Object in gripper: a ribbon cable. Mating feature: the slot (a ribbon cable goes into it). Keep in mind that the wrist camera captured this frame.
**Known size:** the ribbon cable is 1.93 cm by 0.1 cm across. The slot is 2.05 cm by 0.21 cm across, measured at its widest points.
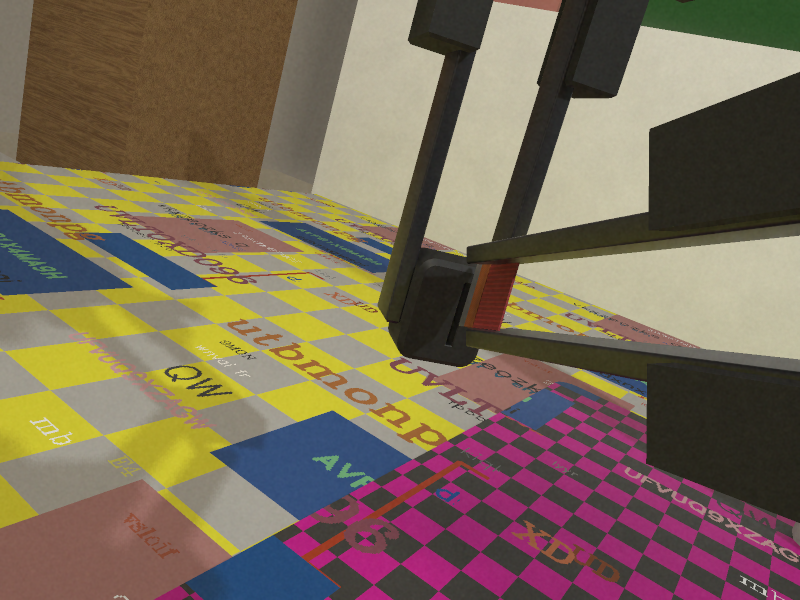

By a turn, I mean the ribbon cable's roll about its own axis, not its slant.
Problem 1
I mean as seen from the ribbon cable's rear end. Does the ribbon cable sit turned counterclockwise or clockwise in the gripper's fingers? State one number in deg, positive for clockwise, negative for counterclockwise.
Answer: 18
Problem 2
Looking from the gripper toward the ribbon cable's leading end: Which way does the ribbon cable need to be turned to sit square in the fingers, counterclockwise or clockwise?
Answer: counterclockwise
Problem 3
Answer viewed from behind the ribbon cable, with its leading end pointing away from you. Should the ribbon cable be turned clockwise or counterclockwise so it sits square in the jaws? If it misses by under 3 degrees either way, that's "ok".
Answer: counterclockwise
